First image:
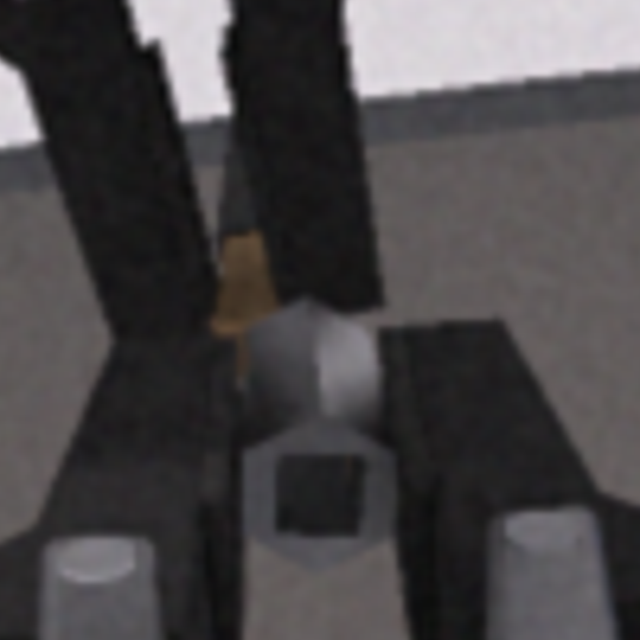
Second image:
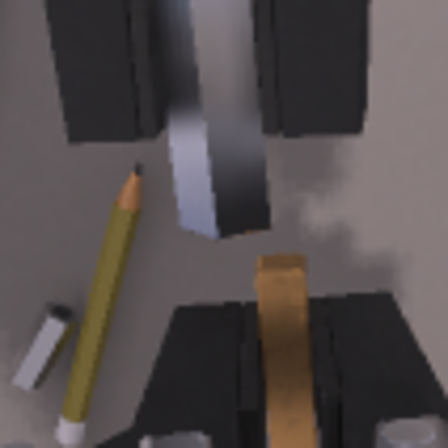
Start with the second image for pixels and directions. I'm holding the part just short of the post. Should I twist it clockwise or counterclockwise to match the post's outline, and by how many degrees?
Counterclockwise, 13 degrees.

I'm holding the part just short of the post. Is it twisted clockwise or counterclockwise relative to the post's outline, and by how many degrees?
Clockwise, 13 degrees.

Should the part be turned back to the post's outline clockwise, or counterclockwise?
counterclockwise

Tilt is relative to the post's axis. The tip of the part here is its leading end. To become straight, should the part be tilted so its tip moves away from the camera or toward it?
It should be tilted so its tip moves toward the camera.

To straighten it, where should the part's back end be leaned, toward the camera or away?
It should be leaned away from the camera.

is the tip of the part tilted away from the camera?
yes

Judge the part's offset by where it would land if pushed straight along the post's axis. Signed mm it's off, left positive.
5 mm
